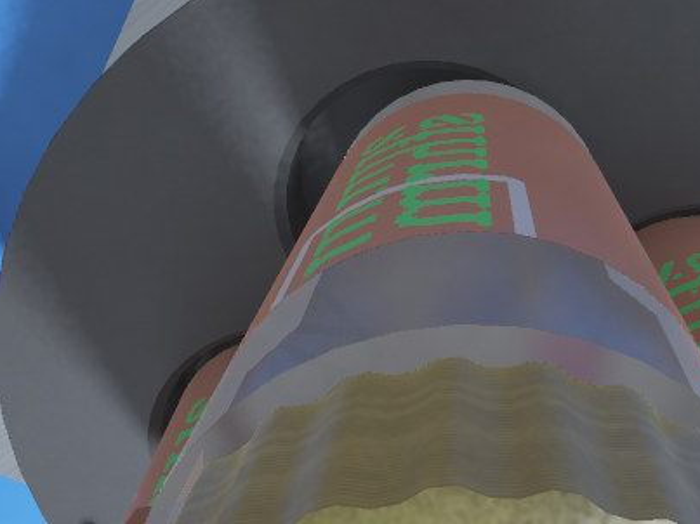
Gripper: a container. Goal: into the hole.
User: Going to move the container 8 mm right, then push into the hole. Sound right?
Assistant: No. That move goes the wrong way. Tilt the container's tail end 5 degrees to the far side, pivoting on its leading end. Move the container 8 mm left. Then push it straight in.
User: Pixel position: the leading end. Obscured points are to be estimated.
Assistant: [468, 207]
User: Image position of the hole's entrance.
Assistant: [428, 207]
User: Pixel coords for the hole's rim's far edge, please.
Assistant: [433, 330]
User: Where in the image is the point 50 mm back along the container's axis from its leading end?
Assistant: [469, 344]
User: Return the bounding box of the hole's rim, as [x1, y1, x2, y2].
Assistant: [284, 71, 568, 330]
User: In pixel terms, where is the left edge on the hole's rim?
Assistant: [285, 213]
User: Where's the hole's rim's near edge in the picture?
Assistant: [423, 71]
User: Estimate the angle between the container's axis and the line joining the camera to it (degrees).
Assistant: 20 degrees
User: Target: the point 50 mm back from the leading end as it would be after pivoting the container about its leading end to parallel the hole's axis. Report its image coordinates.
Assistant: [483, 375]
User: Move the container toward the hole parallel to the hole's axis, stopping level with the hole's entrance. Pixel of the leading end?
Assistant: [468, 198]
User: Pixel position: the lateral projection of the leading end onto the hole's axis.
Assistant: [428, 216]
